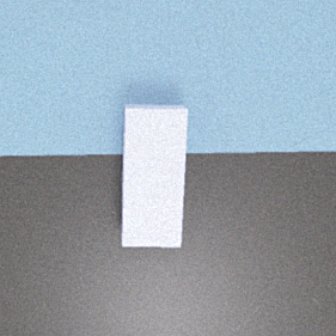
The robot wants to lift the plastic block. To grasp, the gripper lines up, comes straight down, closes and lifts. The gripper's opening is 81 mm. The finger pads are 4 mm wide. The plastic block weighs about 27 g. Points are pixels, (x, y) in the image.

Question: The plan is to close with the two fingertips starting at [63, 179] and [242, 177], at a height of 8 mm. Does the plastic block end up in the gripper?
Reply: Yes.
